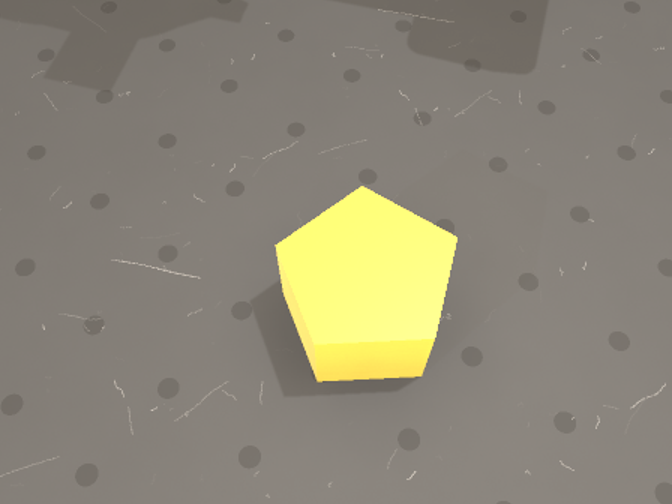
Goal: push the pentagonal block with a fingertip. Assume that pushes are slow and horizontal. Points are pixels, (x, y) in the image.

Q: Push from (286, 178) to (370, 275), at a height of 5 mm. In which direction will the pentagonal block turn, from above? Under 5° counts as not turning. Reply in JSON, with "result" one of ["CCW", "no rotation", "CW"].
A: {"result": "CW"}
